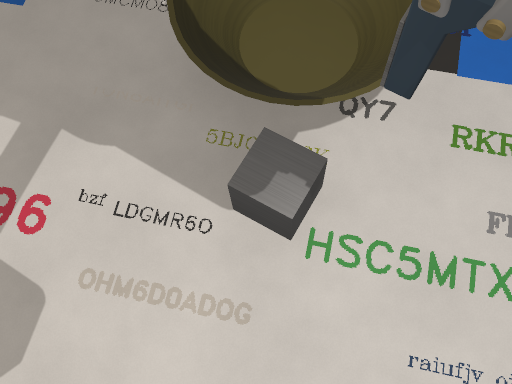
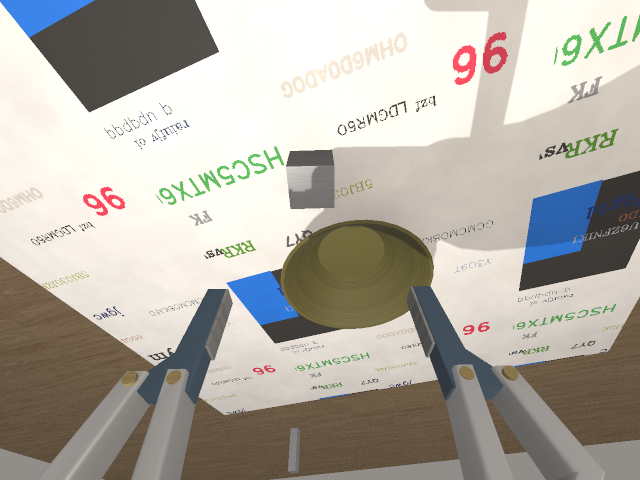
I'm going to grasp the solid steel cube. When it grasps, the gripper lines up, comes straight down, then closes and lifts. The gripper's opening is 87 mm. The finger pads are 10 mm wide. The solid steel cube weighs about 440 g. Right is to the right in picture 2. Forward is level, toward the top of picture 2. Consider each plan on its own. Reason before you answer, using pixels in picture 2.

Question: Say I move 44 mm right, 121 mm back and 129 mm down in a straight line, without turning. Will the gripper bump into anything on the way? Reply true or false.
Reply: Path of the gripper's tip: (319, 294) to (356, 280)
Height above the table: 151 mm to 22 mm
After 166 mm, a finger hits the bowl at (402, 283).
Answer: true

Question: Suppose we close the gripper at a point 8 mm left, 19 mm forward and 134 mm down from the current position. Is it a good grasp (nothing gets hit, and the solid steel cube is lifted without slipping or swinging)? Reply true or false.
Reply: Open fingertips: (258, 161) and (359, 160)
Their height above the table: 17 mm
Way in: clear.
The fingers overlap it by 21 mm from their tips.
Width at the pads: 38 mm
Once gripped, the pads press on it head-on.
Weight: about 440 g
Center of mass: (311, 178), 17 mm horizontally from the middle of where it's gripped
The pads can hold that.
Answer: true

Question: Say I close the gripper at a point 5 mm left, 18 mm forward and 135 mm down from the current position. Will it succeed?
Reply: Open fingertips: (261, 162) and (362, 161)
Their height above the table: 16 mm
Way in: clear.
The fingers overlap it by 22 mm from their tips.
Width at the pads: 37 mm
Once gripped, the pads press on it head-on.
Weight: about 440 g
Center of mass: (311, 178), 17 mm horizontally from the middle of where it's gripped
The pads can hold that.
Answer: Yes

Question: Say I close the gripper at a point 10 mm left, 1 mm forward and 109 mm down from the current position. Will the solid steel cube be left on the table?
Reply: Open fingertips: (253, 193) and (359, 192)
Their height above the table: 42 mm
Way in: clear.
Between the pads: nothing. They close 4 mm short of it.
Answer: Yes

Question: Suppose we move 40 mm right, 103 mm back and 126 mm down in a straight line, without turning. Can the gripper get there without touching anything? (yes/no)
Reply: Path of the gripper's tip: (319, 294) to (354, 270)
Height above the table: 151 mm to 25 mm
After 164 mm, a finger hits the bowl at (401, 273).
Answer: no
